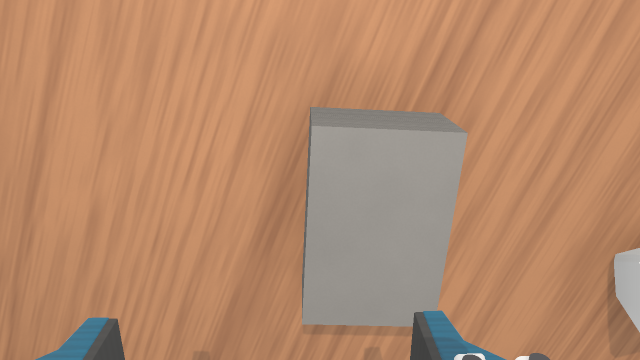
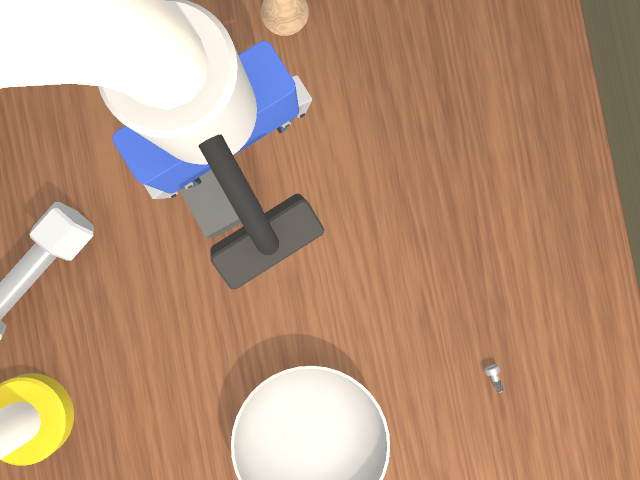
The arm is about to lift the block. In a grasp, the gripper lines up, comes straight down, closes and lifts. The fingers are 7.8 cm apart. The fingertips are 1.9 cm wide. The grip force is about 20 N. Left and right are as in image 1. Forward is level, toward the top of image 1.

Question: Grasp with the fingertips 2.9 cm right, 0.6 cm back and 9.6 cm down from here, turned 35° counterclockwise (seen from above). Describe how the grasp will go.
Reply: A finger hits the block on the way in.
